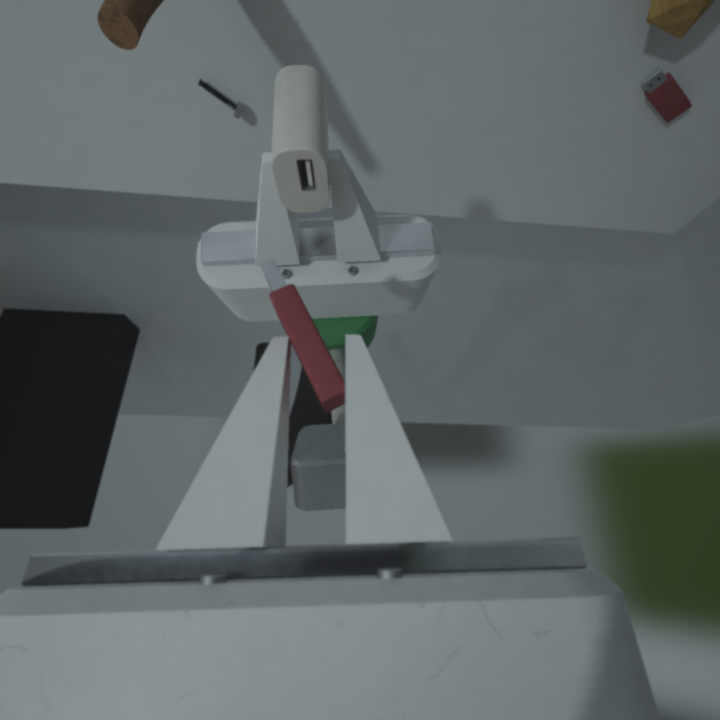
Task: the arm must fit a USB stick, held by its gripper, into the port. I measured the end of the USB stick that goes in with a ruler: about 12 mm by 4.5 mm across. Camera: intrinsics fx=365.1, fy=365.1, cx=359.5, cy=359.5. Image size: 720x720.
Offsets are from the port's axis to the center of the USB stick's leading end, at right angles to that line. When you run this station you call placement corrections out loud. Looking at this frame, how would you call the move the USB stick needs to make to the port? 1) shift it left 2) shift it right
2

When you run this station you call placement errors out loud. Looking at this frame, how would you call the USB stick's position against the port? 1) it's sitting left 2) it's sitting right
1

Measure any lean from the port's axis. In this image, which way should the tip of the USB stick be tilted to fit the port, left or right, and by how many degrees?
Right, 24 degrees

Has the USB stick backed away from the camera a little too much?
Yes

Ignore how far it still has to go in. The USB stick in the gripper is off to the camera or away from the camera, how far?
Away from the camera, 9.8 mm.

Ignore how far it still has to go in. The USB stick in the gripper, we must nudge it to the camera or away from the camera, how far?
To the camera, 9.8 mm.
